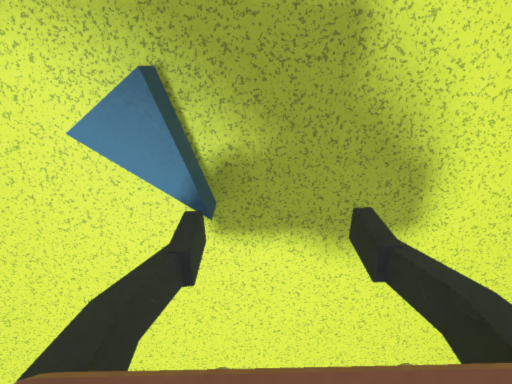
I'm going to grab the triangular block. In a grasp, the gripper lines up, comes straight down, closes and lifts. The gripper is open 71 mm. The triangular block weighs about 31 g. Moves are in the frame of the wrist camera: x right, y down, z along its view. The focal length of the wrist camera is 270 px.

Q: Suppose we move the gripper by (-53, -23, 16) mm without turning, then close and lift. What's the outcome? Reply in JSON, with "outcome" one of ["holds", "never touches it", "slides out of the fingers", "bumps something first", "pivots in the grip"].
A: {"outcome": "holds"}

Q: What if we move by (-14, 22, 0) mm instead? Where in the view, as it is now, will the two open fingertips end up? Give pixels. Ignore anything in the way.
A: (175, 271) and (320, 268)
